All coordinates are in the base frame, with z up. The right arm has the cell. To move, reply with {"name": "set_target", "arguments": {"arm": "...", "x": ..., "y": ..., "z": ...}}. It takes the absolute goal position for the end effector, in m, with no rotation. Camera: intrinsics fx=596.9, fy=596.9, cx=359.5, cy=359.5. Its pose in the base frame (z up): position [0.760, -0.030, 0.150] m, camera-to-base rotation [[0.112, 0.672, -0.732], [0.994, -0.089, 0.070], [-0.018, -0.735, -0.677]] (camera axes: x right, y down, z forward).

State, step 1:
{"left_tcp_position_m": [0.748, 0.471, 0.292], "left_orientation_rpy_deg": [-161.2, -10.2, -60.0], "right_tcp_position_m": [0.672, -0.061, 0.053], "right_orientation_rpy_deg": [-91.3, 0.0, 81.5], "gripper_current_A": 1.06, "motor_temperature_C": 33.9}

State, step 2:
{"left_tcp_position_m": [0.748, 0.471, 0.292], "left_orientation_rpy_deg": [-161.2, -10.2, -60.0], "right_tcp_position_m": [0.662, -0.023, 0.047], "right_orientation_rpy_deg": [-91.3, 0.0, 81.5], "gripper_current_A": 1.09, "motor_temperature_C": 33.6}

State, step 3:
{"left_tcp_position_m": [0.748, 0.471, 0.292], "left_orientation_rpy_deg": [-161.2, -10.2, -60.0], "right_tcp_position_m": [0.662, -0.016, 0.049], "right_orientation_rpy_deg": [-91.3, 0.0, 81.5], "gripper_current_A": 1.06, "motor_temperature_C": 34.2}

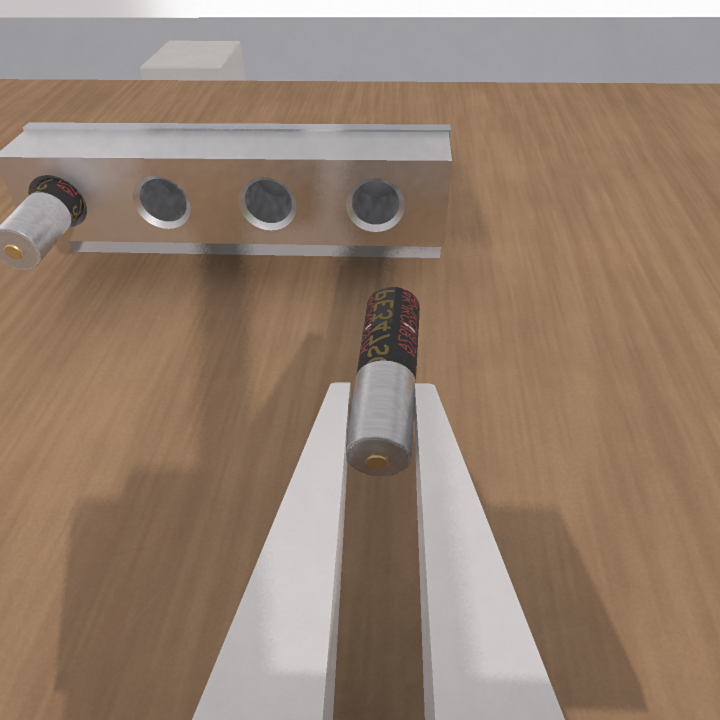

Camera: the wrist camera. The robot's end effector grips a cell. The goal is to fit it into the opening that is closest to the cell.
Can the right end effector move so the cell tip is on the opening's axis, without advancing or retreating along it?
{"name": "set_target", "arguments": {"arm": "right", "x": 0.661, "y": -0.023, "z": 0.055}}
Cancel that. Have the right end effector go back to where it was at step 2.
{"name": "set_target", "arguments": {"arm": "right", "x": 0.662, "y": -0.023, "z": 0.047}}
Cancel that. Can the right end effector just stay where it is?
{"name": "set_target", "arguments": {"arm": "right", "x": 0.662, "y": -0.016, "z": 0.049}}
